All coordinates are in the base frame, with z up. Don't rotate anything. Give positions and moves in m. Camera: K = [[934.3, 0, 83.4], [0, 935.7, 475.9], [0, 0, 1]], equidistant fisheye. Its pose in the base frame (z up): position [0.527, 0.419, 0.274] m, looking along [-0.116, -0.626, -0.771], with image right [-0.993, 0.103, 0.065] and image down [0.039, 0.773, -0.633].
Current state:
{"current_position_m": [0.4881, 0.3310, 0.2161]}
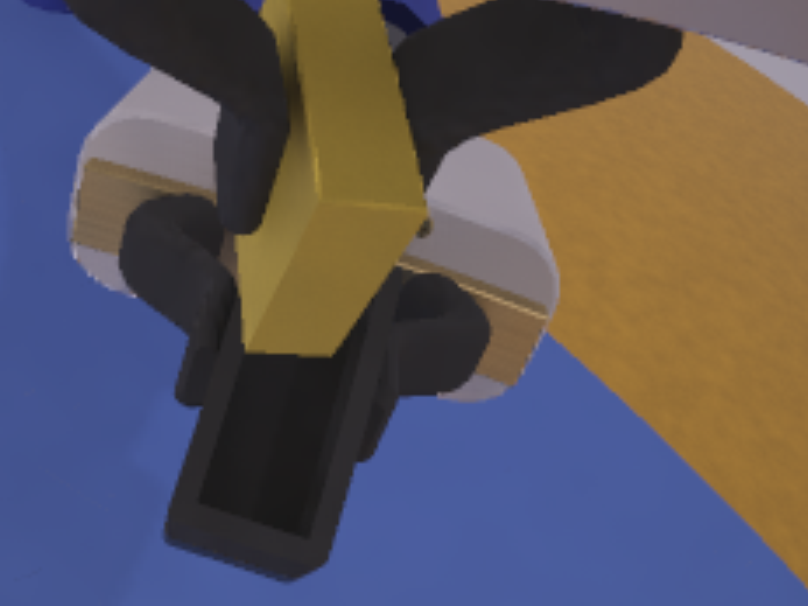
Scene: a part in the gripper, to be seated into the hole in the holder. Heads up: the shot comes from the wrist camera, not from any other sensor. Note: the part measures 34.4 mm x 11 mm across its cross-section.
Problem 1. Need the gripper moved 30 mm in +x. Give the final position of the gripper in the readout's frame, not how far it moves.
[0.5181, 0.3310, 0.2161]
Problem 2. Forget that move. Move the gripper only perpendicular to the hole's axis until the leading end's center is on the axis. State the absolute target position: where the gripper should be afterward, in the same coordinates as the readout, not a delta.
[0.4859, 0.3459, 0.2088]
